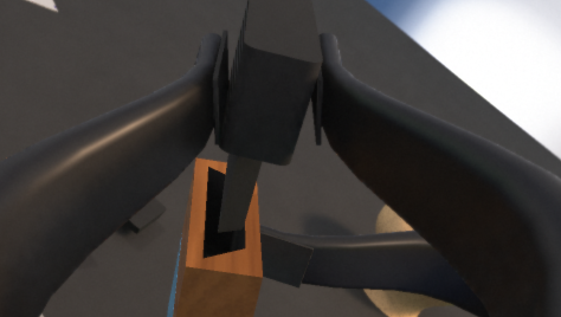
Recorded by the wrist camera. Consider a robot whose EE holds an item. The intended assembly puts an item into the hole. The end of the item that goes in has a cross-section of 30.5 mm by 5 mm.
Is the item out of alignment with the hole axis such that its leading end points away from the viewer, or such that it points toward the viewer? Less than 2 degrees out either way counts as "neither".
neither
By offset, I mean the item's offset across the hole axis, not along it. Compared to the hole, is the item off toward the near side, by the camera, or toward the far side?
Toward the near side, 4.3 mm.
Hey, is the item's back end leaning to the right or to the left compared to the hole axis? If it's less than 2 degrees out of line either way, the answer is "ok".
Right
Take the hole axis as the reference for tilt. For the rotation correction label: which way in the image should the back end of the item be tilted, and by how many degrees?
Left, 3°
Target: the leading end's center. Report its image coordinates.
[233, 197]
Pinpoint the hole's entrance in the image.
[225, 210]
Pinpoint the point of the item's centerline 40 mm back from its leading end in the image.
[280, 24]
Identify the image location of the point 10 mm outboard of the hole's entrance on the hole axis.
[233, 171]
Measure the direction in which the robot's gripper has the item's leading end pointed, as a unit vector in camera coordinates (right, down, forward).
[-0.24, 0.91, 0.35]
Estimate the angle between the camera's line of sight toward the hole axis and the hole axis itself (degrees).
58 degrees
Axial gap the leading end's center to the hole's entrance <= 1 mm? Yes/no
No
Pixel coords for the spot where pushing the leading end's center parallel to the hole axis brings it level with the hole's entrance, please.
[228, 221]
